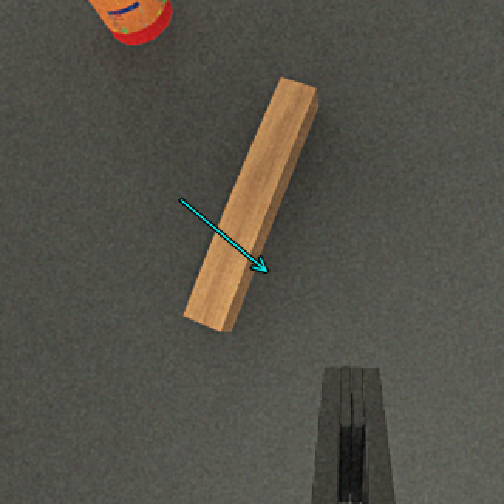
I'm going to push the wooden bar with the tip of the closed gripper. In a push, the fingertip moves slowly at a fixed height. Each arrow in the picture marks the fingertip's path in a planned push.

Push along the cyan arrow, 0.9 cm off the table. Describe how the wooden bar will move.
It slides, and turns counterclockwise by about 25° (seen from above).
